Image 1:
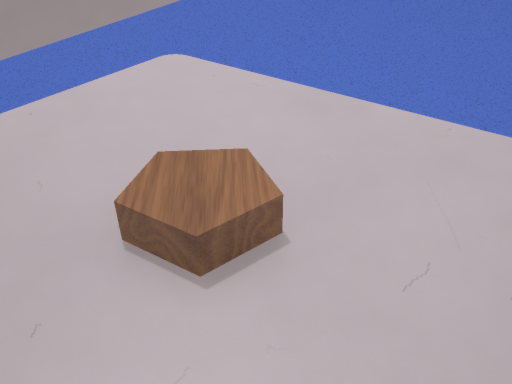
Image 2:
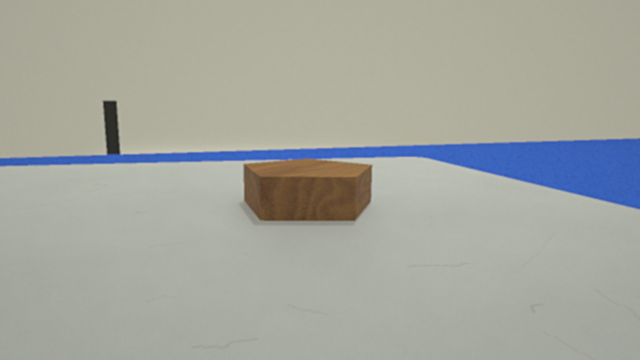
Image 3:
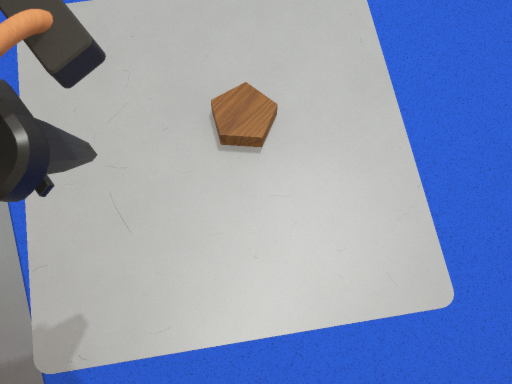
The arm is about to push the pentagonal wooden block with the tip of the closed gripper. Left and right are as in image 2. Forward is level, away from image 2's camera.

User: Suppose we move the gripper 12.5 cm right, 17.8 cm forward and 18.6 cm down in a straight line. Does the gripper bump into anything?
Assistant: Yes
